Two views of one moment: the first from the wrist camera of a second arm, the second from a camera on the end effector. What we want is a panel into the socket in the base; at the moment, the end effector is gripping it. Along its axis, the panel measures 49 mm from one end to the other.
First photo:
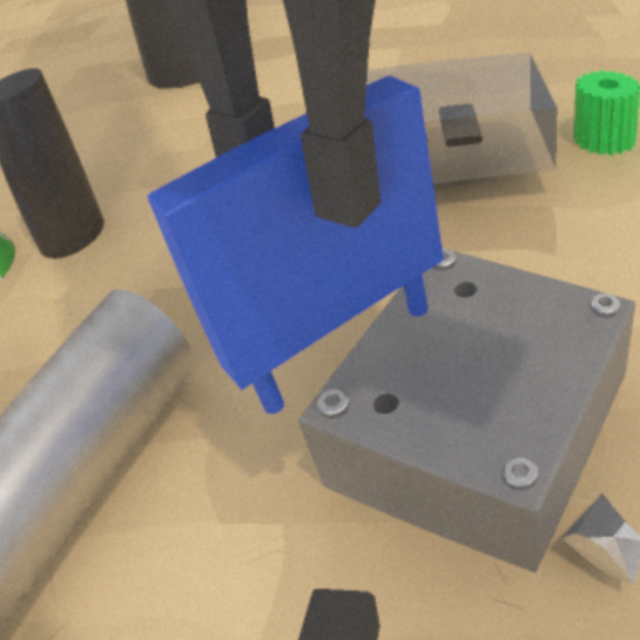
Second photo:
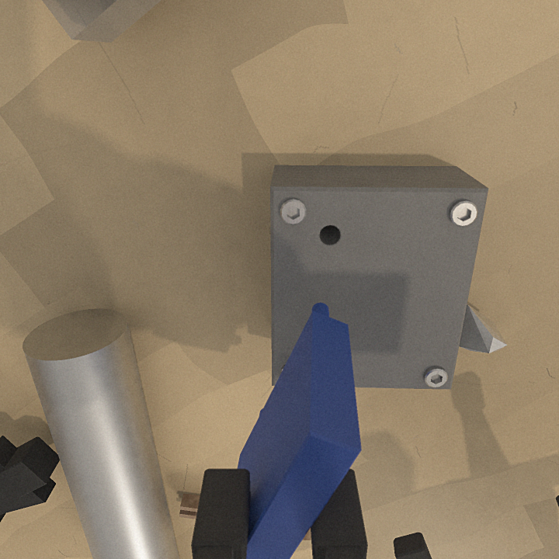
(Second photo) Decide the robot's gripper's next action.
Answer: Swing the panel's tail end 2° right, pivoting on its leading end. Turn it 22° counterclockwise, as seen from its tail end. Move the panel 9.7 mm right and 14.5 mm to the near side. Then guide it straight in.

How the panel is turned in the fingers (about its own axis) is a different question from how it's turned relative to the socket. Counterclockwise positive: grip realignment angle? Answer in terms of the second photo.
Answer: +22°

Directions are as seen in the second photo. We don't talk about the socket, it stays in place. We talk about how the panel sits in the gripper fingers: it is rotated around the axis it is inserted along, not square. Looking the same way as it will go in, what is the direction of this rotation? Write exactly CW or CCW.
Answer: CW

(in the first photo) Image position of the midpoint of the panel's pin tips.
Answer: (349,357)

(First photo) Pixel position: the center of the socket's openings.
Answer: (428,342)

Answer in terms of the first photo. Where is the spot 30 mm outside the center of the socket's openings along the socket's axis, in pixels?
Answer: (412,227)

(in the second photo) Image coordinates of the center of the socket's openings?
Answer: (327,300)

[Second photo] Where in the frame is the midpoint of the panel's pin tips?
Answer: (292,363)

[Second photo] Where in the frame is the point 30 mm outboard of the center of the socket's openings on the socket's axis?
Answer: (335,369)

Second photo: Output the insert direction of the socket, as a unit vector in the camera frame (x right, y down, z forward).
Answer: [0.03, -0.42, 0.91]

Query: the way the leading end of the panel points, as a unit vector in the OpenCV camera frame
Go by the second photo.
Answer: [0.07, -0.42, 0.90]

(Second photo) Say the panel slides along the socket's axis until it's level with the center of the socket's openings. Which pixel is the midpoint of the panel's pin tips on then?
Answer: (292,349)

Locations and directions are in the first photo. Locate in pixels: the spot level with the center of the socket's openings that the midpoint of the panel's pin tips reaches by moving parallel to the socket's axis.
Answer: (355,380)
